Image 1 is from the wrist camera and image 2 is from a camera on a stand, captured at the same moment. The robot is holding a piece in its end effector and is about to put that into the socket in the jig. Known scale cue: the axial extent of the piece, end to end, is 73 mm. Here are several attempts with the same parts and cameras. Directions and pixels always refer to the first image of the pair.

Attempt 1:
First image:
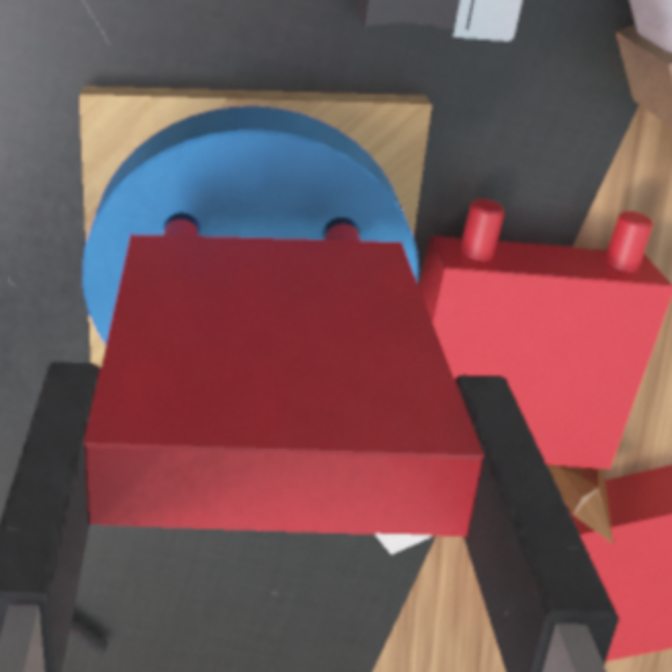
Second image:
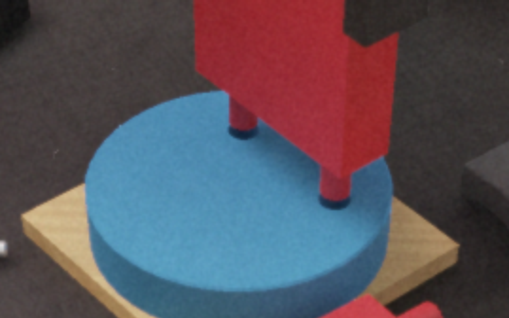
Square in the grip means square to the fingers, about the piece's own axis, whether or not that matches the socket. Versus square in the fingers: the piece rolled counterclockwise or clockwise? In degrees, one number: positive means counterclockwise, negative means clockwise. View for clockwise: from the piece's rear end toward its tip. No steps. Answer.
0
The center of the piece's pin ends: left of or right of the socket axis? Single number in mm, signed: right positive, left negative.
0.0
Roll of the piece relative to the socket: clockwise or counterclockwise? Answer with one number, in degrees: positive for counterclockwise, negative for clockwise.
0
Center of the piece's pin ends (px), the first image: (261, 236)
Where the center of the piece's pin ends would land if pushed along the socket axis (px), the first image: (261, 230)
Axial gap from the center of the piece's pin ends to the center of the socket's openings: 2.3 mm

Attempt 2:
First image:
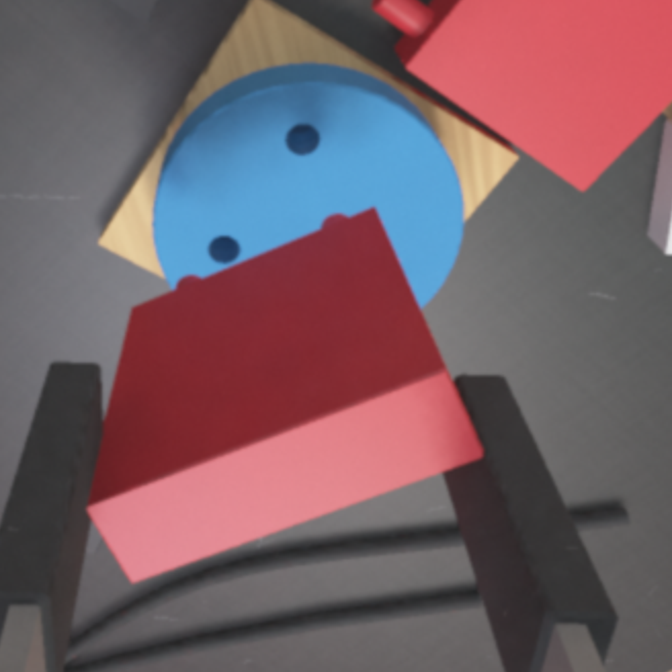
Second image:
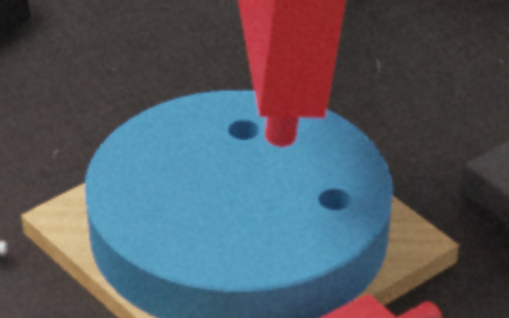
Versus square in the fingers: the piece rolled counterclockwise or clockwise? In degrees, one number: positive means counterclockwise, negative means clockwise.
27
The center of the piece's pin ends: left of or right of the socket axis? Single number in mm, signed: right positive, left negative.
-0.9
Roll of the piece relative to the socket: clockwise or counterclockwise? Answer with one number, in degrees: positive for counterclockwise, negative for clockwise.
-33
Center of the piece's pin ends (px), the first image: (263, 258)
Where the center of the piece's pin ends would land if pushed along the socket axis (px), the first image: (260, 214)
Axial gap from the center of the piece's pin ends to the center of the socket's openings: 21.2 mm
